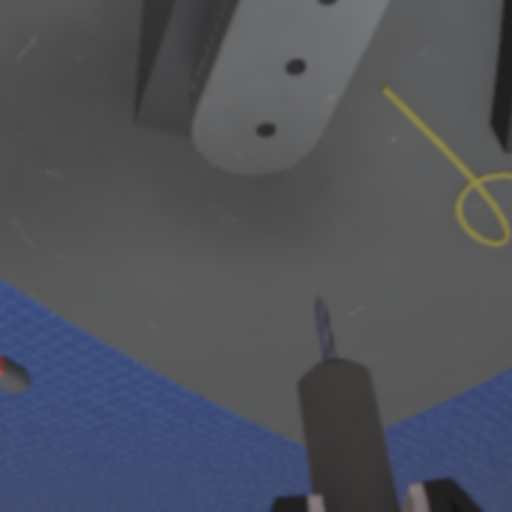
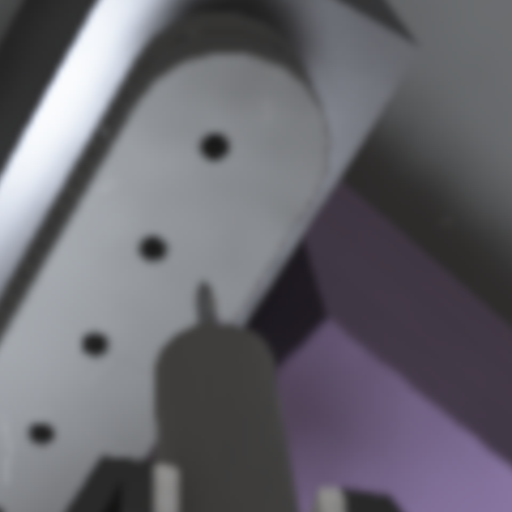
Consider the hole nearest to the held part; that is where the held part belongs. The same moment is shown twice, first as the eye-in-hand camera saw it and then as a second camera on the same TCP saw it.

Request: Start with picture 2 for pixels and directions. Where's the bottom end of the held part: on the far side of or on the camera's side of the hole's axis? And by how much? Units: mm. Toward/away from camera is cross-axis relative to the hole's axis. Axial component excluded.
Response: 2 mm to the camera's side

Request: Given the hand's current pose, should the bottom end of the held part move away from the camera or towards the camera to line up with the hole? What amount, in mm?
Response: 2 mm away

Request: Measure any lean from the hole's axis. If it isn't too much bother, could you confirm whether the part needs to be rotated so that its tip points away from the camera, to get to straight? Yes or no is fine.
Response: Yes

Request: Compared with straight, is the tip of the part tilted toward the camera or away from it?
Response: The tip is tilted 2° toward the camera.

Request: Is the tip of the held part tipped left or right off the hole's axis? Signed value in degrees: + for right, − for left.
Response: 1

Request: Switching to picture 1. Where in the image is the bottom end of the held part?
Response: (317, 295)

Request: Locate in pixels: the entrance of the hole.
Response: (266, 130)

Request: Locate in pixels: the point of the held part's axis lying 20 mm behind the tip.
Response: (338, 406)

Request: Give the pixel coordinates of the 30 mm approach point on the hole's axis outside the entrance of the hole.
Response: (284, 252)

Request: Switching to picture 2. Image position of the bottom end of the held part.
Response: (203, 280)

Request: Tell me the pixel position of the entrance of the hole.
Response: (214, 147)

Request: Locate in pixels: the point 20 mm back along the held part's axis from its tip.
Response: (216, 401)

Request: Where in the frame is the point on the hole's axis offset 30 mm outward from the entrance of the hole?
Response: (236, 257)

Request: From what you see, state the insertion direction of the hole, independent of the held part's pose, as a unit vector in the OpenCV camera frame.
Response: [-0.03, -0.48, 0.88]

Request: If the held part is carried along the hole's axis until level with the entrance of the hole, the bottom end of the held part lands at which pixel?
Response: (182, 134)

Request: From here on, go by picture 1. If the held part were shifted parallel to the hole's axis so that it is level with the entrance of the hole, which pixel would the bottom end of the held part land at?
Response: (288, 132)
